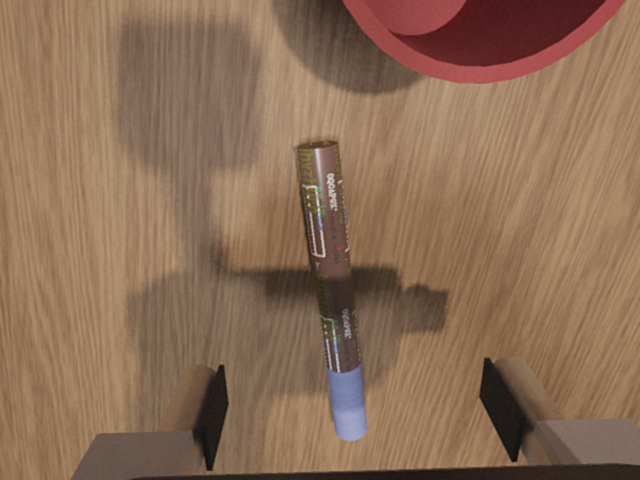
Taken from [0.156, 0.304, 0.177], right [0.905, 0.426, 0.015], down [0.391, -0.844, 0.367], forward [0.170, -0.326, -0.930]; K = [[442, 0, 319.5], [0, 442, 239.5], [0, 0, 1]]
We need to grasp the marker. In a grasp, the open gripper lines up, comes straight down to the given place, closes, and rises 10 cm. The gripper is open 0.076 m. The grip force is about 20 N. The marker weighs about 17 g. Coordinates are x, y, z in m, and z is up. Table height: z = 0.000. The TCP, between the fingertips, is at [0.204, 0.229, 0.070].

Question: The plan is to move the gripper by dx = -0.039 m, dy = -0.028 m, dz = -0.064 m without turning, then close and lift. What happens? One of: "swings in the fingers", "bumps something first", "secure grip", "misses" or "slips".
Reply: bumps something first

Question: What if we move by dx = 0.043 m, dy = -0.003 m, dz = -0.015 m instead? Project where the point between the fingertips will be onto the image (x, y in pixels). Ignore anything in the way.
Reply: [457, 401]

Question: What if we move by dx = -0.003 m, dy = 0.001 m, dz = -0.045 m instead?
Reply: [338, 299]

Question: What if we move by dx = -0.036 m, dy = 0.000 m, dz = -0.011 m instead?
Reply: [248, 317]

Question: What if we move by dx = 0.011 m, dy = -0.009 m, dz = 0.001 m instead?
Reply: [374, 416]
